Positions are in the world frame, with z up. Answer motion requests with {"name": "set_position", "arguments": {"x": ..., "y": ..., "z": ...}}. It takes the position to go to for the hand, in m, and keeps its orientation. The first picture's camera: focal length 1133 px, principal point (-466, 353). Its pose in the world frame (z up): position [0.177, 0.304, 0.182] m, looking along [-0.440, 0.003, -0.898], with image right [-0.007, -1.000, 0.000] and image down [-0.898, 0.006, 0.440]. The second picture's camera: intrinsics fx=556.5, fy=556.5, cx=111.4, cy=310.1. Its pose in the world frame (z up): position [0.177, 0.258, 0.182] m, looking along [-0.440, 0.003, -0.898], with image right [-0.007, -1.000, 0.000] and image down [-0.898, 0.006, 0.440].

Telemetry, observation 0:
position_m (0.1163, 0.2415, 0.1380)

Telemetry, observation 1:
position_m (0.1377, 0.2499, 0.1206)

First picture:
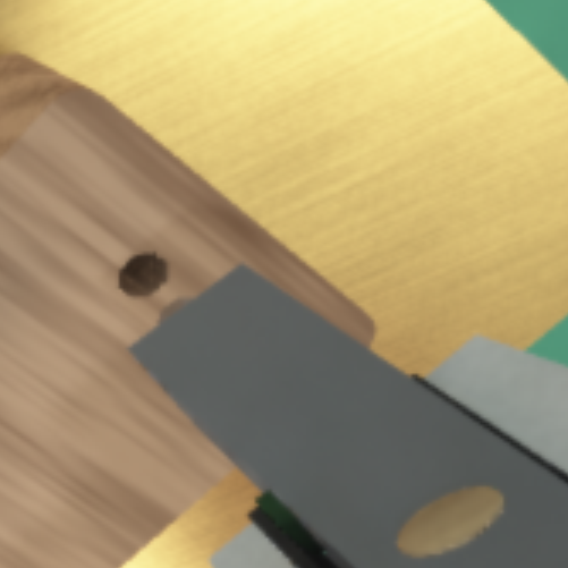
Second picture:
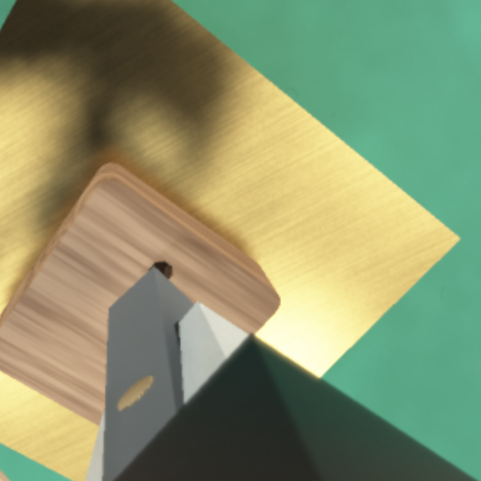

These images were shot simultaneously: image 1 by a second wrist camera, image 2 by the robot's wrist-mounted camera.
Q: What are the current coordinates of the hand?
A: (0.1377, 0.2499, 0.1206)

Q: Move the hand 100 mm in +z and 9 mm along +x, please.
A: {"name": "set_position", "arguments": {"x": 0.1467, "y": 0.2499, "z": 0.2206}}

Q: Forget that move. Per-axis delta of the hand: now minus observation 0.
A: (0.0214, 0.0084, -0.0174)

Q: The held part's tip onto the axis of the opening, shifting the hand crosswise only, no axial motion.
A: {"name": "set_position", "arguments": {"x": 0.1371, "y": 0.2478, "z": 0.1206}}
